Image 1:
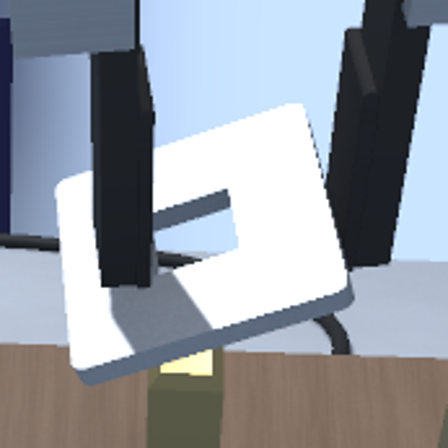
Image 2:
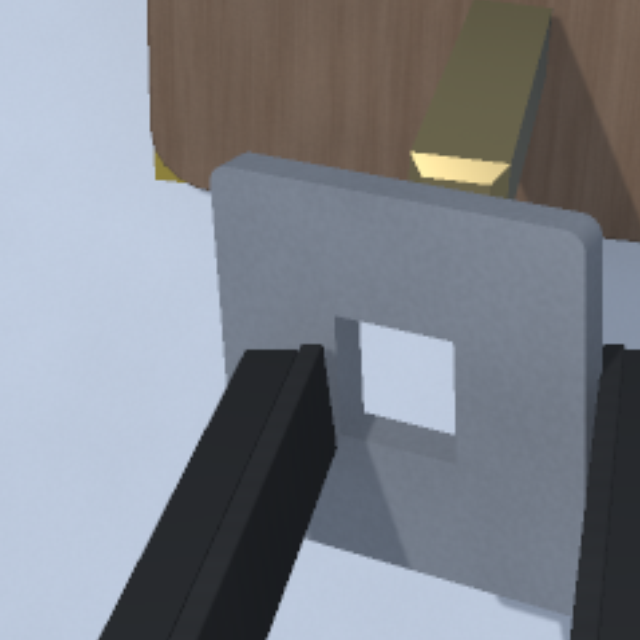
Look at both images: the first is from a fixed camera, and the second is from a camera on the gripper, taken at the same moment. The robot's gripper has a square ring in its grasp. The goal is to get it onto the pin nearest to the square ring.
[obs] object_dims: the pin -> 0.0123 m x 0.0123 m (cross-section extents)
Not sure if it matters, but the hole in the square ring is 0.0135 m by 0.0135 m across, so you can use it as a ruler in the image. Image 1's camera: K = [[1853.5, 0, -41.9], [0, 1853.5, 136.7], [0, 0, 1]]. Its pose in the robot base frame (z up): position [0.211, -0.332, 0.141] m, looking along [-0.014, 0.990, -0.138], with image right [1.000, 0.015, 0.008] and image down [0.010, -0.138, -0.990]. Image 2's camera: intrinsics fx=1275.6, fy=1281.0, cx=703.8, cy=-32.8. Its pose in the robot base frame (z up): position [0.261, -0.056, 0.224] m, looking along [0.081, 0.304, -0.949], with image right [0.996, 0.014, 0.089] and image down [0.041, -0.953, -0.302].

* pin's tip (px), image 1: [186, 352]
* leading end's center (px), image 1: [200, 249]
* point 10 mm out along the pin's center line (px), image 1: [187, 315]
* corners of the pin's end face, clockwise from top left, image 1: [161, 331], [211, 332], [211, 374], [160, 372]
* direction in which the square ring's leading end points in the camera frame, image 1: [0.40, 0.70, 0.60]
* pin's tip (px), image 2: [454, 209]
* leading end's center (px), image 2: [417, 368]
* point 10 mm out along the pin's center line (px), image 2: [438, 258]
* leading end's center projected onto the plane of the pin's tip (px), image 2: [464, 216]
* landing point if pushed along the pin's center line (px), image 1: [194, 356]

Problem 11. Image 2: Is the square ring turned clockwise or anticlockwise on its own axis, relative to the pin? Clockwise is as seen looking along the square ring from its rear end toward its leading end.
anticlockwise

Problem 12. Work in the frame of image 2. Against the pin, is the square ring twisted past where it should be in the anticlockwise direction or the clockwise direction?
anticlockwise

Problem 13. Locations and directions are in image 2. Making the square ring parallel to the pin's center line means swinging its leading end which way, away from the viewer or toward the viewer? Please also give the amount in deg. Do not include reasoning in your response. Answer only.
toward, 1 degree

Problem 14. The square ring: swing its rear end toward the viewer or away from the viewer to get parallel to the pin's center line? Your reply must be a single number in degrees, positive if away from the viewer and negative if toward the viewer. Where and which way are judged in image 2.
1

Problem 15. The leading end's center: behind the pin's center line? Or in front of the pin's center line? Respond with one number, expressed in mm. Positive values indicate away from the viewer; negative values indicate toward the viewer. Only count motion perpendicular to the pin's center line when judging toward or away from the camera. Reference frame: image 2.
0

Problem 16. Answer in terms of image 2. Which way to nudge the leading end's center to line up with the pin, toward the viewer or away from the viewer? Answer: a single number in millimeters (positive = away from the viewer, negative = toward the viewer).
0

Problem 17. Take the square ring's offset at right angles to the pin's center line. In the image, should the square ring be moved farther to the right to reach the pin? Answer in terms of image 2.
No

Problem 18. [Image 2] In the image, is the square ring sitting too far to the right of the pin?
Yes

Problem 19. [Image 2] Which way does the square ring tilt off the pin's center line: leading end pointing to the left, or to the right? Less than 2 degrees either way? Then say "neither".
right

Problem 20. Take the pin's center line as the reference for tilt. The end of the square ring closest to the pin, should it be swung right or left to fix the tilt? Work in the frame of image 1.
It should be swung left.
